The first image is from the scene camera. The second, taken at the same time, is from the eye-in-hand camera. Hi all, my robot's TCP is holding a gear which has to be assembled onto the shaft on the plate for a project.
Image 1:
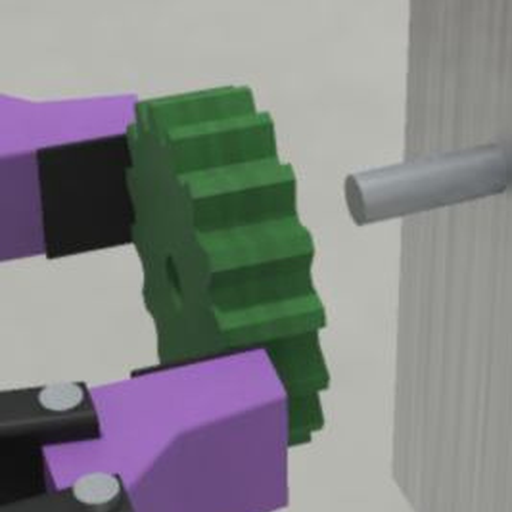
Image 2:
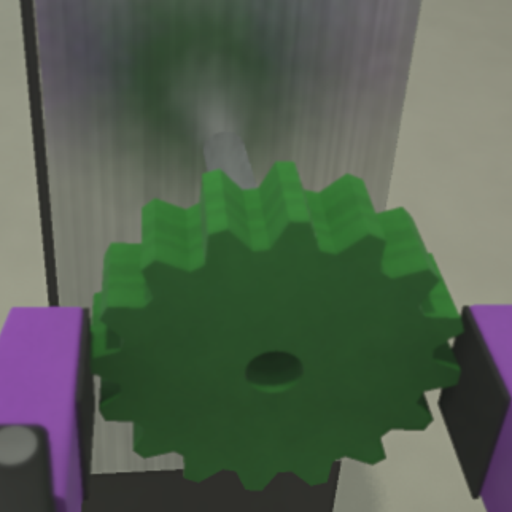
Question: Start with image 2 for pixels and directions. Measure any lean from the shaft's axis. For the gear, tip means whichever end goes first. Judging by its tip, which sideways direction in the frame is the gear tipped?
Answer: Right
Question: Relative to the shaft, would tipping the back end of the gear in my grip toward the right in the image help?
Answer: Yes
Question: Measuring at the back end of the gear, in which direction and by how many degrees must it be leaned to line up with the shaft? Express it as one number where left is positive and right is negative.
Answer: -3.6°
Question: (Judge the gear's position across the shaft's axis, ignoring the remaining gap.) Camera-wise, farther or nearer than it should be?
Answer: Farther
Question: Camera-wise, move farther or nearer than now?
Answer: Nearer
